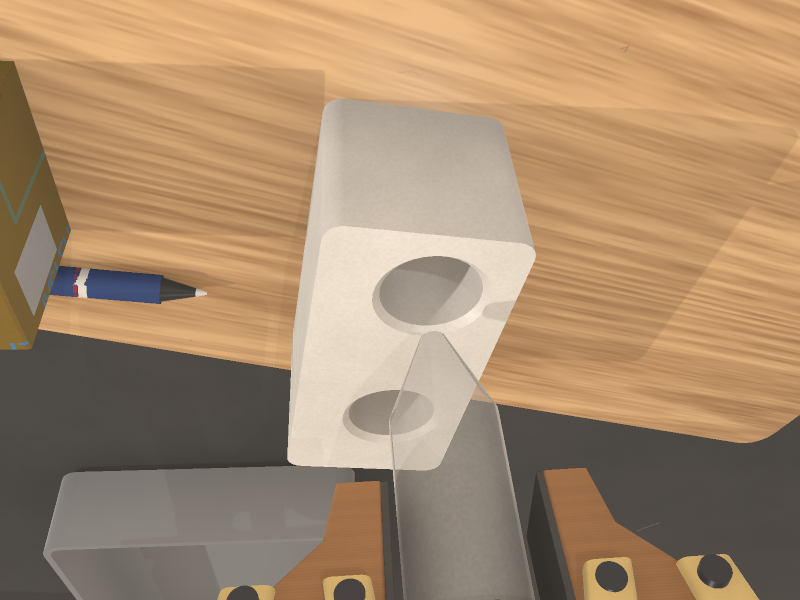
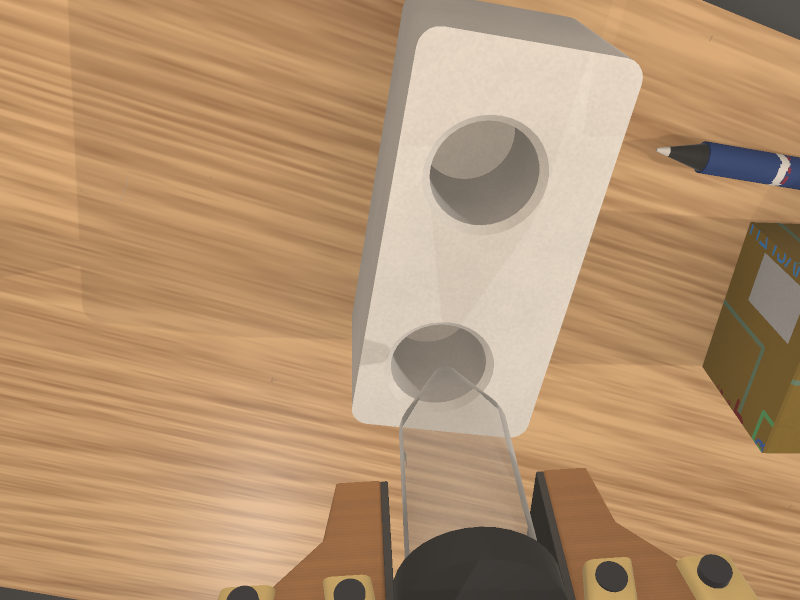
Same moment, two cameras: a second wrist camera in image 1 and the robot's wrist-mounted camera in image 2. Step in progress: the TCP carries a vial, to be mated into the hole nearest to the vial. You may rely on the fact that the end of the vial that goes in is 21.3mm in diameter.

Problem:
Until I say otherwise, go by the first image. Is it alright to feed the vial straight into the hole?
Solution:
No. Tilt the vial's back end 3 degrees closer to the camera, pivoting on its leading end. Move the vial 0.8 mm right and 3.6 mm closer to the camera. Then push it straight in.
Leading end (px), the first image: (432, 338)
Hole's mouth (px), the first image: (431, 298)
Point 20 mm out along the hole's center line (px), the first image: (441, 375)
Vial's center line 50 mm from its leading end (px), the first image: (466, 581)
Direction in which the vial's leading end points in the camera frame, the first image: [-0.08, -0.78, 0.62]
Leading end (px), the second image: (445, 376)
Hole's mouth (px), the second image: (439, 368)
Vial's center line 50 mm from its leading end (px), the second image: (471, 553)
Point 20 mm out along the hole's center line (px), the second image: (448, 425)
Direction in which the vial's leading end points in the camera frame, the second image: [-0.03, -0.47, 0.88]
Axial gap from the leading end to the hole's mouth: 8.0 mm
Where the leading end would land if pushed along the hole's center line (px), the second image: (441, 355)
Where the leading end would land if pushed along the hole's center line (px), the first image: (429, 309)
